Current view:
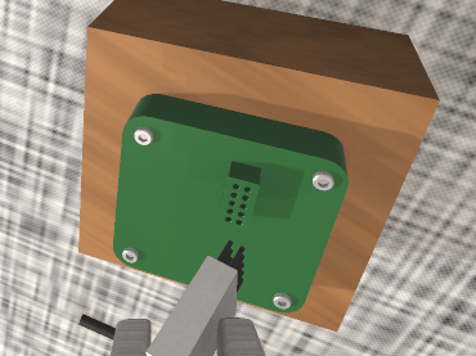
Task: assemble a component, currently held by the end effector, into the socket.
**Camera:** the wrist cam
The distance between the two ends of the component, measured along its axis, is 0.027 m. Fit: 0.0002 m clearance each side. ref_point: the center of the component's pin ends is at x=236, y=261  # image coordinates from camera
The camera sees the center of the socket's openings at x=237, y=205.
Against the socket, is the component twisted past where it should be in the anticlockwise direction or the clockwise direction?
anticlockwise

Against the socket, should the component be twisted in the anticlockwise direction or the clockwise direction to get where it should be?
clockwise

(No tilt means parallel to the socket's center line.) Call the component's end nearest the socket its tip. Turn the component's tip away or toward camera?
away

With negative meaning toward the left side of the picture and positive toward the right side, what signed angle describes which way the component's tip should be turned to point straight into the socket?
-19°

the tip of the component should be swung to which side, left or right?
left
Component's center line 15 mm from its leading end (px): x=198, y=324
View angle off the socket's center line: 43°
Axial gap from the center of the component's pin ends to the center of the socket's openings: 15.9 mm
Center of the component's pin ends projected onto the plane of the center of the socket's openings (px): x=244, y=205
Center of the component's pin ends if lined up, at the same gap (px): x=228, y=259
